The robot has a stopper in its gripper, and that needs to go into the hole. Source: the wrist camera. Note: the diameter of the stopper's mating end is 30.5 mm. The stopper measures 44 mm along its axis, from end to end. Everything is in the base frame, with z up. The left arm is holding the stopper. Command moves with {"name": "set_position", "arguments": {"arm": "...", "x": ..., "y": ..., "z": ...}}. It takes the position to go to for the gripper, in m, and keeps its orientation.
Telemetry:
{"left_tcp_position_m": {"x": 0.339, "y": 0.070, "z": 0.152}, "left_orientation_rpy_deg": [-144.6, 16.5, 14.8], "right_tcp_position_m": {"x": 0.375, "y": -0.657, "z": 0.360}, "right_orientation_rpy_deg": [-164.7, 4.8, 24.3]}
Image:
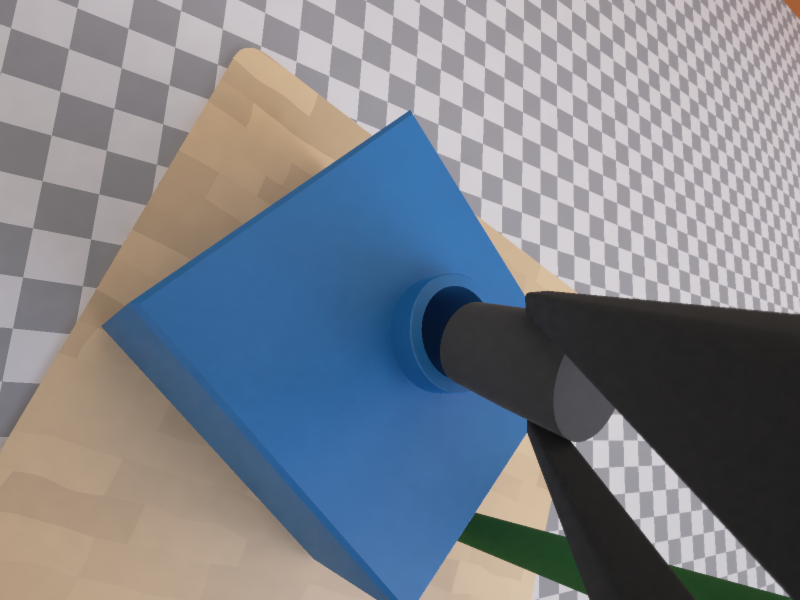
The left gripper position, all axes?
{"x": 0.339, "y": 0.070, "z": 0.152}
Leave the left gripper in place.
{"name": "set_position", "arguments": {"arm": "left", "x": 0.339, "y": 0.070, "z": 0.152}}
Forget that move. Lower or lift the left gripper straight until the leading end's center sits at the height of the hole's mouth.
{"name": "set_position", "arguments": {"arm": "left", "x": 0.339, "y": 0.070, "z": 0.148}}
